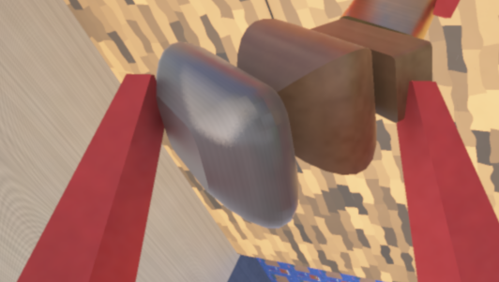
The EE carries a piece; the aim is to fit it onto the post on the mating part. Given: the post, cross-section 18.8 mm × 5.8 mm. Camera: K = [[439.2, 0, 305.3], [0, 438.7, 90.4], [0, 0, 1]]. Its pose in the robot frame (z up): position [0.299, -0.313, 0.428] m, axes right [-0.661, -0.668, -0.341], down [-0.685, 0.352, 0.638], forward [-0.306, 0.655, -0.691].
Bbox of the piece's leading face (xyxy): [341, 17, 433, 106]
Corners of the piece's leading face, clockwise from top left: [341, 17], [433, 41], [433, 106], [346, 70]
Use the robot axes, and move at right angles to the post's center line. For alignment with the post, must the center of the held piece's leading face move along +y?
Yes
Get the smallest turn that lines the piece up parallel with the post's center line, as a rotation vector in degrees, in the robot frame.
[19, -24, 0]
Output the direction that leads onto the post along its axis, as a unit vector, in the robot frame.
[-0.07, -0.06, -1.00]
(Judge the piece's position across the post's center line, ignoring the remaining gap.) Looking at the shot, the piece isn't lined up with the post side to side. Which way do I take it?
Left
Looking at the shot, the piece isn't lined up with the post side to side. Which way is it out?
Right
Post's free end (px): [376, 36]
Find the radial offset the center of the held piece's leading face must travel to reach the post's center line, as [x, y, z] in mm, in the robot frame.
[2.4, 2.9, -0.3]
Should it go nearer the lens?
No
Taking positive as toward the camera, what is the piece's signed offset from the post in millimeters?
+1 mm
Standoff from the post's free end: 0.007 m
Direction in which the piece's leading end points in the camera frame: [0.82, -0.34, 0.46]
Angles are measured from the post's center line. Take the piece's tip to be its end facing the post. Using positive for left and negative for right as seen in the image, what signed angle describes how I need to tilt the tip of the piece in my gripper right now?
30°
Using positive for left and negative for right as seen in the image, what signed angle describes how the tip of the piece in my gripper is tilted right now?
-30°
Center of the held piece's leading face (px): [383, 58]
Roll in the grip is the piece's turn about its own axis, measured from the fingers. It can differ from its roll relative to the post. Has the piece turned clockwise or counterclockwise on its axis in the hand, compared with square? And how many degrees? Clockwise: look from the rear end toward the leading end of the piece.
18° counterclockwise
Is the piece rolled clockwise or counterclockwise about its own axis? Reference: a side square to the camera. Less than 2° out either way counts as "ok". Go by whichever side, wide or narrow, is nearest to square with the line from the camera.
Clockwise
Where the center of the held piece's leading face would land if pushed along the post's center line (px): [394, 39]
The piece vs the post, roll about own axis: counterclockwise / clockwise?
Counterclockwise
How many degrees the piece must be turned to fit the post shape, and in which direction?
21° clockwise
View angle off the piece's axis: 52°
